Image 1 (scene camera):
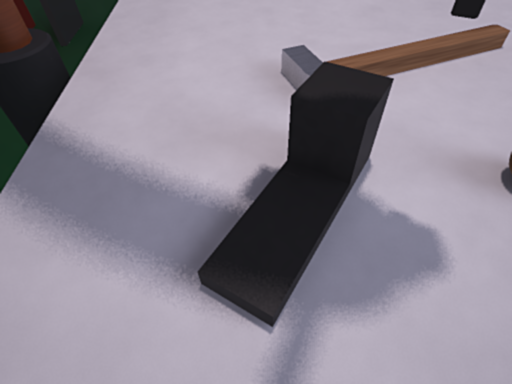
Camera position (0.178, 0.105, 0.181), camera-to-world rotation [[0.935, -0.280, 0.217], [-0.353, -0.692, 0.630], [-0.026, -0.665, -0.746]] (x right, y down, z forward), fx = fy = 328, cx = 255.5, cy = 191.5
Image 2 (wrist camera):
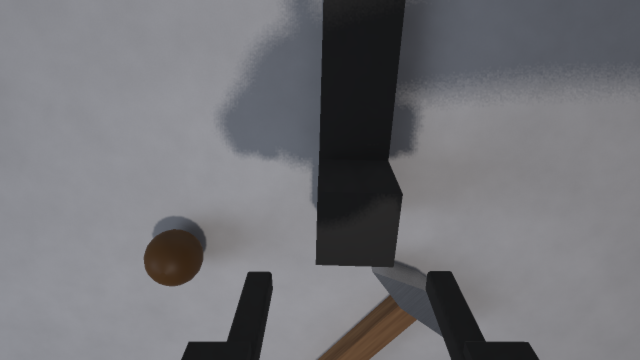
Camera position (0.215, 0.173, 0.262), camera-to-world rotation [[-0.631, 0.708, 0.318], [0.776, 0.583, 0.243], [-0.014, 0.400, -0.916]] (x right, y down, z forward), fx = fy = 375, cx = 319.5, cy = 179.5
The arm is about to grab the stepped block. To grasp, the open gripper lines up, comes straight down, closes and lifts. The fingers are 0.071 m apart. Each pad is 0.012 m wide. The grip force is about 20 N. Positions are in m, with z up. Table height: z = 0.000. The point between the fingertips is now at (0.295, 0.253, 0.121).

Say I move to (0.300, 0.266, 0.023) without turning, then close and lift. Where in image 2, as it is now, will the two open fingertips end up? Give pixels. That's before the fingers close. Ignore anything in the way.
(301, 206) and (400, 205)

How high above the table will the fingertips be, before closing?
0.023 m

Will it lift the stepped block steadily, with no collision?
Yes.

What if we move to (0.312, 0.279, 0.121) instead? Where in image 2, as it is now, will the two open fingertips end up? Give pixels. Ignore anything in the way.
(294, 329) and (438, 329)

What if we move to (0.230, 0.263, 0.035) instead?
(365, 136) and (479, 135)

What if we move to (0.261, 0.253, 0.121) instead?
(317, 233) and (481, 232)

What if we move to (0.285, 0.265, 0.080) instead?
(309, 233) and (435, 232)
